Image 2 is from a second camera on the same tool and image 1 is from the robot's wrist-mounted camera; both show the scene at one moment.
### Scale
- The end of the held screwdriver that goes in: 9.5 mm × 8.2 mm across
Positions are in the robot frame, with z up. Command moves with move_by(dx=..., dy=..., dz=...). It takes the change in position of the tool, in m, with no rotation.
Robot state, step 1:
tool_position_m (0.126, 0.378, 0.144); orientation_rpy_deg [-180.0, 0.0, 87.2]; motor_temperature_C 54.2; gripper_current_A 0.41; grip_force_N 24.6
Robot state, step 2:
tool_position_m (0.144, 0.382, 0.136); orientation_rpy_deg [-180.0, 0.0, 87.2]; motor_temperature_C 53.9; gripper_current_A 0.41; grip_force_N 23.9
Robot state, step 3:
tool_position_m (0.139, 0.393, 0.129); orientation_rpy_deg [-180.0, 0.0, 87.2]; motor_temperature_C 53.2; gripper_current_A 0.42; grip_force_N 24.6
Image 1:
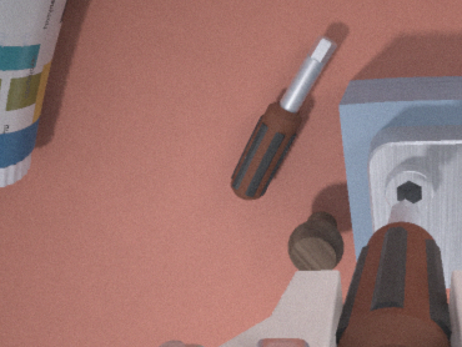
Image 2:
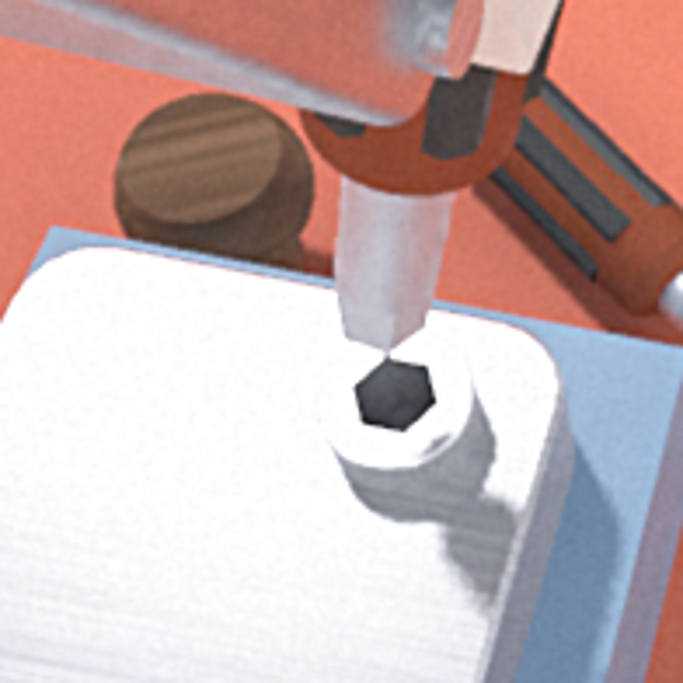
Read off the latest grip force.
24.6 N
